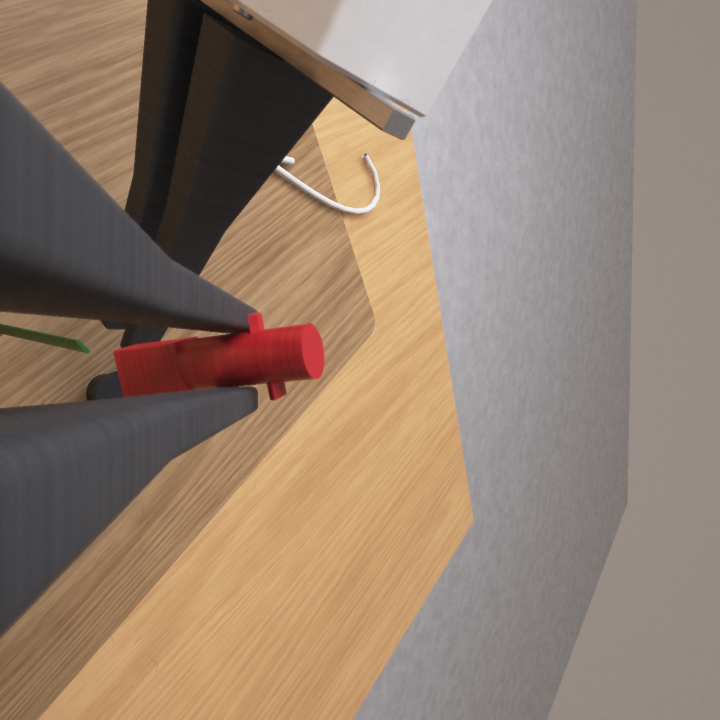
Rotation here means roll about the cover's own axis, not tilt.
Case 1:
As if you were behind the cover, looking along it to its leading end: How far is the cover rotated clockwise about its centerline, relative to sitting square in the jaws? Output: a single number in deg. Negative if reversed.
-12
